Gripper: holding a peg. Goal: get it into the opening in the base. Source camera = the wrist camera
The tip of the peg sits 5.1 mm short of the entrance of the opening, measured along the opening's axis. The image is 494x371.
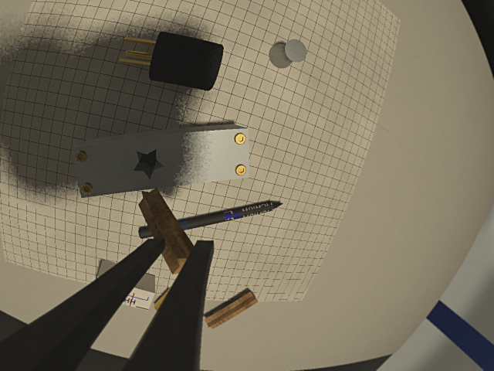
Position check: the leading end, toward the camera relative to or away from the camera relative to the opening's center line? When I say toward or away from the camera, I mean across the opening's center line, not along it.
away
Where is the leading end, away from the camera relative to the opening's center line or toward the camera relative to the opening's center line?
away
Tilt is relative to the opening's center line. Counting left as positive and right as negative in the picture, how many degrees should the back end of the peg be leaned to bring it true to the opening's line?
20.8°
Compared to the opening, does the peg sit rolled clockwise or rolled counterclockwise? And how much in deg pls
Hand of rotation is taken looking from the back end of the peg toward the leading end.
3.1 degrees clockwise
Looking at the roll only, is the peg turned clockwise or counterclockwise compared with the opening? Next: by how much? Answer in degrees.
3.1 degrees clockwise
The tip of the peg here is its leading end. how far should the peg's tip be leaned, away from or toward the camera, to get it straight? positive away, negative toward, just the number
+6.9°
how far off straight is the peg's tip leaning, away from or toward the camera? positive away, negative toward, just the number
-6.9°
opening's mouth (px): (148, 163)
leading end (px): (149, 198)
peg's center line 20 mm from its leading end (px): (161, 219)
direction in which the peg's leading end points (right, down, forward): [-0.56, -0.48, 0.68]
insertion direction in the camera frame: [-0.30, -0.32, 0.90]
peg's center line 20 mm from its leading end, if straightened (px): (147, 213)
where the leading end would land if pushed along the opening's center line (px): (150, 195)
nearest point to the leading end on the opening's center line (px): (147, 165)
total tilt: 21.8 degrees
